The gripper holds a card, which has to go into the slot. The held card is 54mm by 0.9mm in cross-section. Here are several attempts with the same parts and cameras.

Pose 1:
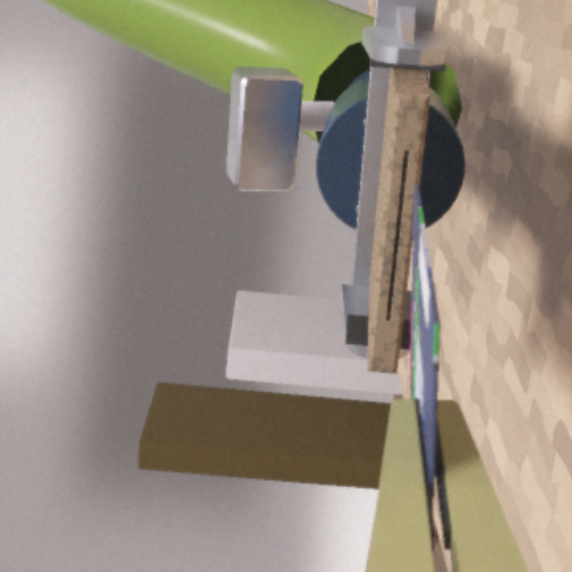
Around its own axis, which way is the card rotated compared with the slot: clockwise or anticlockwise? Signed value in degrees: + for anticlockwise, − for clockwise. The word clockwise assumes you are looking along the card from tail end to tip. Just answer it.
5

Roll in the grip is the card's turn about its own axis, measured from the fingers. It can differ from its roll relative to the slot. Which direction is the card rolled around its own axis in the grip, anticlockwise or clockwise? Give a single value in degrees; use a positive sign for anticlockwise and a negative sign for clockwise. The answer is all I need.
0

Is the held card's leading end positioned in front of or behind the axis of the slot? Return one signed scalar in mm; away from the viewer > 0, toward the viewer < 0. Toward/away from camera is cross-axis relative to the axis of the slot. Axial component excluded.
1
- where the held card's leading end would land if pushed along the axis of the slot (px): (410, 240)

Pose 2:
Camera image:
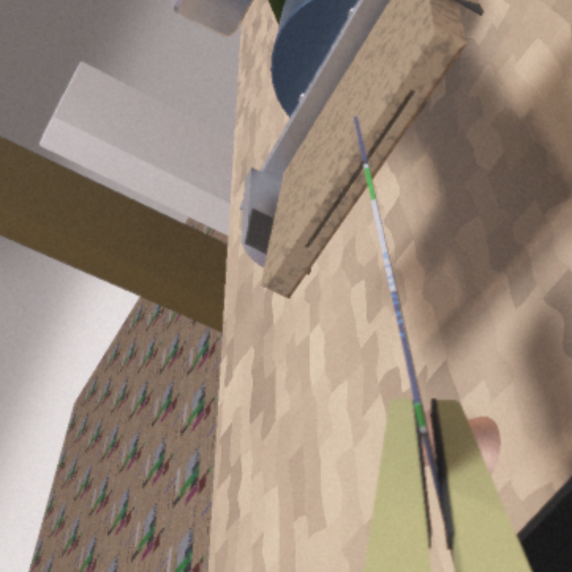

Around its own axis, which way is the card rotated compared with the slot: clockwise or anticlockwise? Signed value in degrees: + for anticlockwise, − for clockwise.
42

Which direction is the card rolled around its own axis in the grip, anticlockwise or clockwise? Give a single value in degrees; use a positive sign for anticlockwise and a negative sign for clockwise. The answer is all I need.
11

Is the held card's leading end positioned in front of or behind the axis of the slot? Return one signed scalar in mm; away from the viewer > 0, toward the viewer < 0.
2

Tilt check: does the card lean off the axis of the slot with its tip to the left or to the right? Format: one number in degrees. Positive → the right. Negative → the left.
-8
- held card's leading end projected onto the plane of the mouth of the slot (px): (377, 182)

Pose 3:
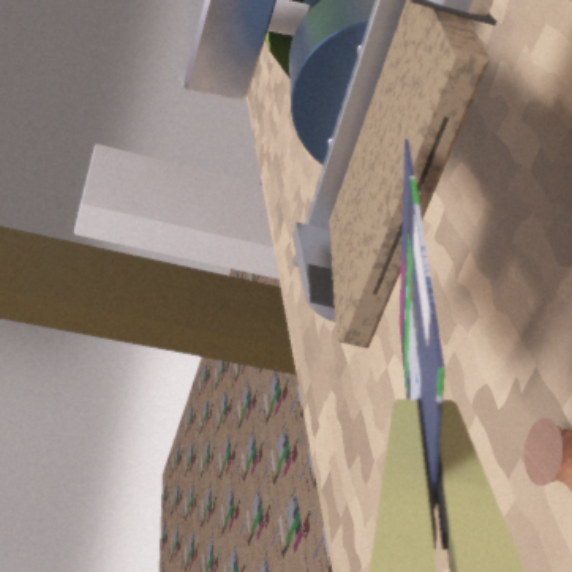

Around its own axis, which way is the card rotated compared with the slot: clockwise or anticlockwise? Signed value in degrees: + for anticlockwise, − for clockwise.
18

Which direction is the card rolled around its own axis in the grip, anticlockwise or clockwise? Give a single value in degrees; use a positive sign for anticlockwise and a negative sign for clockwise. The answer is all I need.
0

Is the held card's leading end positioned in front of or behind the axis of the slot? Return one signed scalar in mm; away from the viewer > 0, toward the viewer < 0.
4

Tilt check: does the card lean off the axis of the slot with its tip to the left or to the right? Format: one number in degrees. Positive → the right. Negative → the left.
2
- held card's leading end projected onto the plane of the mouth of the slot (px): (401, 228)

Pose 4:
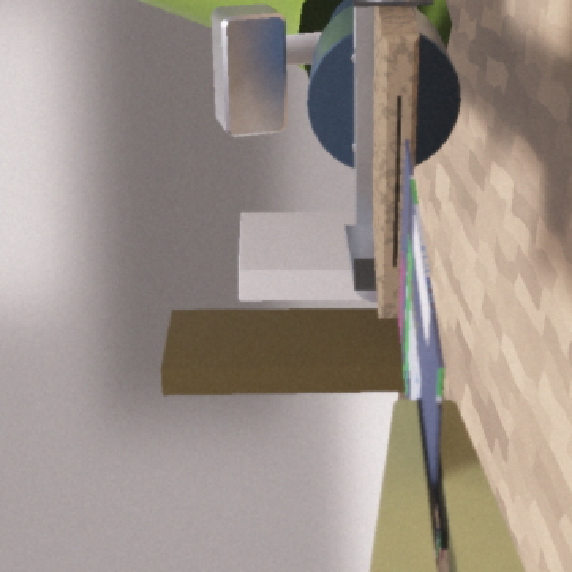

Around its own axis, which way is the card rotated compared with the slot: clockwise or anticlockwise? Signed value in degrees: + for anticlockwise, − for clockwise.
0

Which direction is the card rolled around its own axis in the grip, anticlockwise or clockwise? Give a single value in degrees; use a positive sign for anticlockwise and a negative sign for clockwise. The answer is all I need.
0

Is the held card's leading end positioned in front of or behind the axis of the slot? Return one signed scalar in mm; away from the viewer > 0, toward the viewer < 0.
0

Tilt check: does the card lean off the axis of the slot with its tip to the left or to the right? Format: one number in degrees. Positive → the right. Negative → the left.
0
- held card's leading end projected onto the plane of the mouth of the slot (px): (397, 186)

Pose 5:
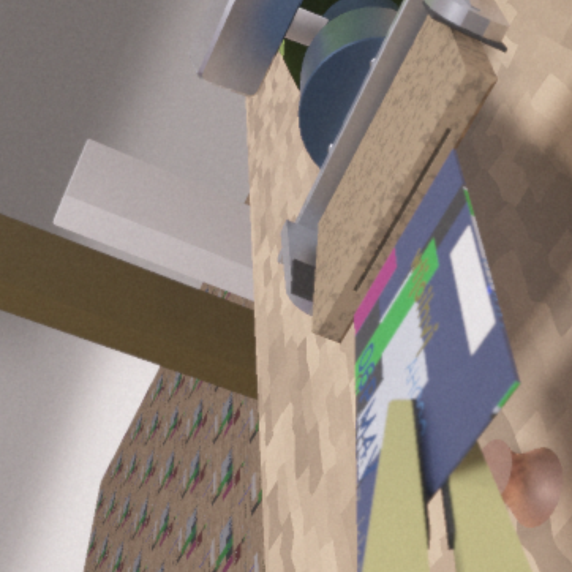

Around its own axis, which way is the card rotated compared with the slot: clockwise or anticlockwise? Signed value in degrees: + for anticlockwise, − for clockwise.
0

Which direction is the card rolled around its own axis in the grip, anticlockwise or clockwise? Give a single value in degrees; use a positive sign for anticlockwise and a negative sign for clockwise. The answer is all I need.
-26

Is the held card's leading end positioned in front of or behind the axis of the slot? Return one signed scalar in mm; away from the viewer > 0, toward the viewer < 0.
0

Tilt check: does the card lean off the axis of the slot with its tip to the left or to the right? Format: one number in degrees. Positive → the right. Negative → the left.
0
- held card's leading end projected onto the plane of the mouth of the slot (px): (399, 214)

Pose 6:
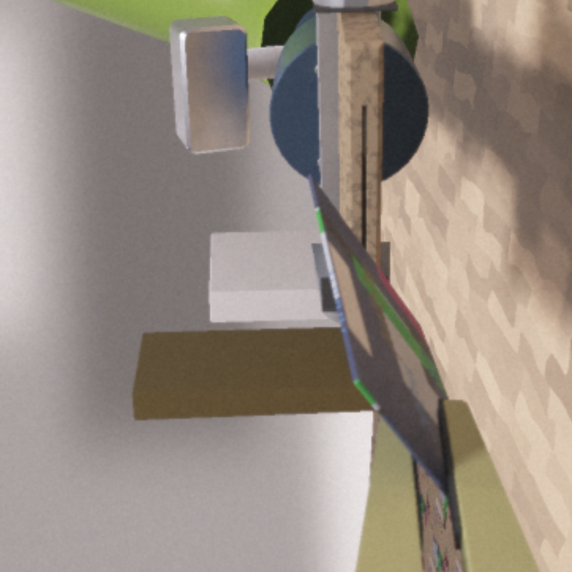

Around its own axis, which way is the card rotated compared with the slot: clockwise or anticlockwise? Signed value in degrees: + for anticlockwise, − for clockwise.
32

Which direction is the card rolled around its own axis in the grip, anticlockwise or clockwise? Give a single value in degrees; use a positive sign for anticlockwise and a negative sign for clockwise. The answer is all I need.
32

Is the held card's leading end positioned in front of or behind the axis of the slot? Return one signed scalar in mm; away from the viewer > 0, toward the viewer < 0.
7

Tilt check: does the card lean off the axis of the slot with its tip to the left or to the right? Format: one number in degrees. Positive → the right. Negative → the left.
-5
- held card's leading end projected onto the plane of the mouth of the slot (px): (363, 226)

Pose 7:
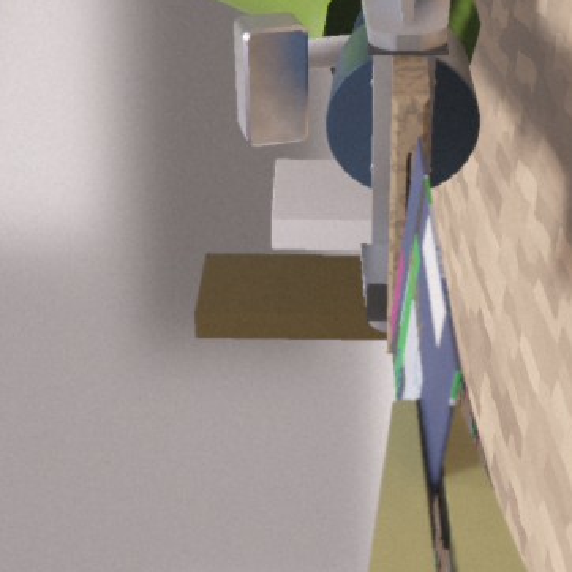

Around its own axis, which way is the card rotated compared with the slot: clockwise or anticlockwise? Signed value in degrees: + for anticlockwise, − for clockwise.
-6

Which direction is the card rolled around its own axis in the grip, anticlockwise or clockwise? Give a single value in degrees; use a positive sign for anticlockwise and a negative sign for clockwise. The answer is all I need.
-6

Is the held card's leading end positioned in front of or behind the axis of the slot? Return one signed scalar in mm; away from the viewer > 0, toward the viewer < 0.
-16

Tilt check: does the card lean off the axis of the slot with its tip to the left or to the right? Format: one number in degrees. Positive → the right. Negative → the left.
-3
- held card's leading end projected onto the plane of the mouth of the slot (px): (404, 188)

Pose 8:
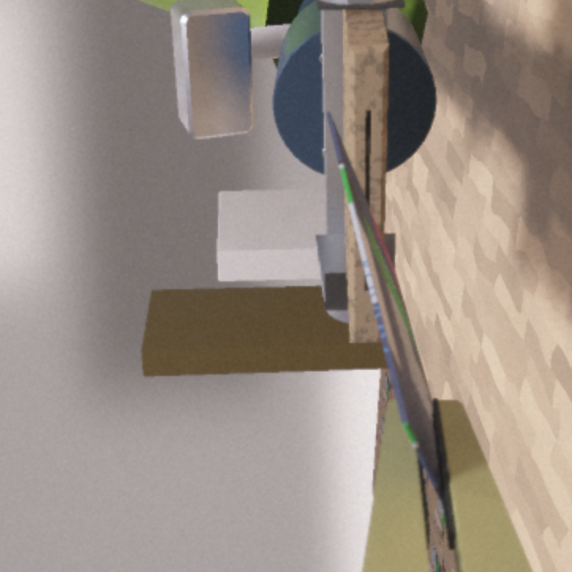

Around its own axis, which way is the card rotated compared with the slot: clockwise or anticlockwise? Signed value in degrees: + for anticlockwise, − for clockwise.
19

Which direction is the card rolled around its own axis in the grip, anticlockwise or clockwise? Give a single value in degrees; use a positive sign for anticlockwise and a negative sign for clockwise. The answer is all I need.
18

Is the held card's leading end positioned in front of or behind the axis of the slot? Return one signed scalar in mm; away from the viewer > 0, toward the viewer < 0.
-9

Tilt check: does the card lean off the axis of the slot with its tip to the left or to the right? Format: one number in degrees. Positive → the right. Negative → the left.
-6
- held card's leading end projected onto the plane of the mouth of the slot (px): (361, 177)
